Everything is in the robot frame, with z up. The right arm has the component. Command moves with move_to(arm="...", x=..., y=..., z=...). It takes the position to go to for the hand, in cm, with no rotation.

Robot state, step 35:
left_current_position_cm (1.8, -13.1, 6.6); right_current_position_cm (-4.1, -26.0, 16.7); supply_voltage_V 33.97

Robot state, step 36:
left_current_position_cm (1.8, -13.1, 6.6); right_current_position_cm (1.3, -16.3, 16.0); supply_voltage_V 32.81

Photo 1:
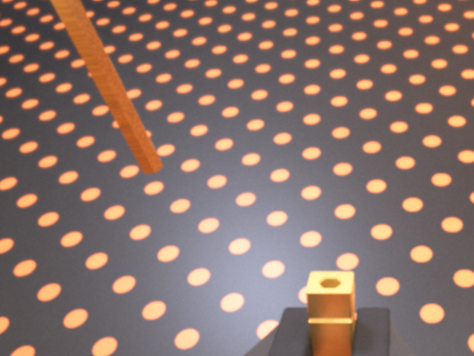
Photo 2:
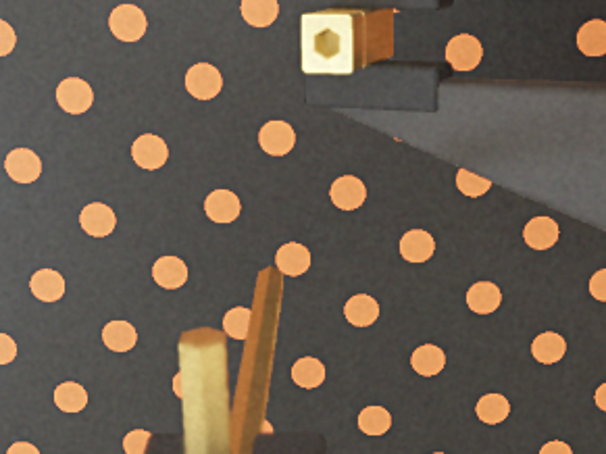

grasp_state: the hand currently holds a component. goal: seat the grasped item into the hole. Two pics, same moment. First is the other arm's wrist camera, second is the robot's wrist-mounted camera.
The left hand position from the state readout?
(1.8, -13.1, 6.6)
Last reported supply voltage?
32.81 V
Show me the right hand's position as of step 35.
(-4.1, -26.0, 16.7)
